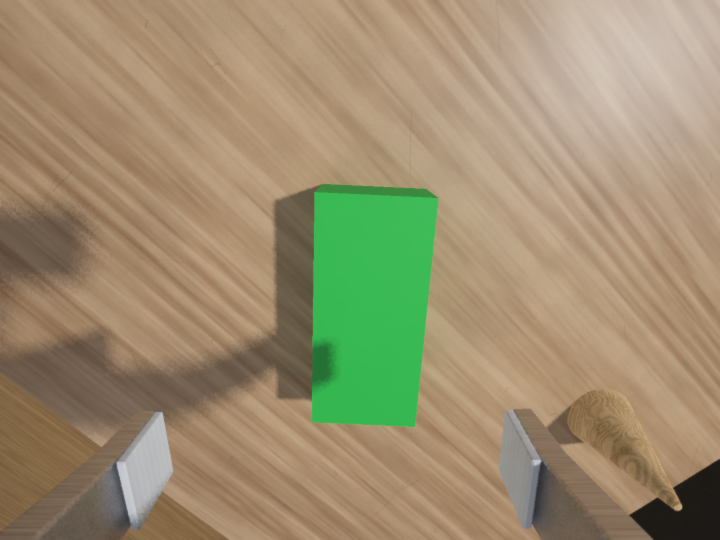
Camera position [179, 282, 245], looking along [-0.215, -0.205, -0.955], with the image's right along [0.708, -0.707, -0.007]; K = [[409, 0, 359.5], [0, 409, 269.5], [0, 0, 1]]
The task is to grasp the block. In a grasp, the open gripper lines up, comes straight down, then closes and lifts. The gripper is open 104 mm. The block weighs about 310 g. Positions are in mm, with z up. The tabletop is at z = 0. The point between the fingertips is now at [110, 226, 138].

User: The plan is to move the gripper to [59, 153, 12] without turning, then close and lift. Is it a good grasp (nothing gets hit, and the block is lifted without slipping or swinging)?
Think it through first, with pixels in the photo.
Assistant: Open fingertips: [294, 418] and [449, 417]
Their height above the table: 12 mm
Way in: clear.
Between the pads: nothing. They close 5 mm to the side of it.
Answer: No.

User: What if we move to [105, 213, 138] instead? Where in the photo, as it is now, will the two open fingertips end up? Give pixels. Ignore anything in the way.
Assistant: [192, 474] and [515, 472]

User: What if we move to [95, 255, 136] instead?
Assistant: [68, 408] and [401, 406]

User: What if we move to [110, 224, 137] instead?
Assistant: [175, 443] and [504, 441]
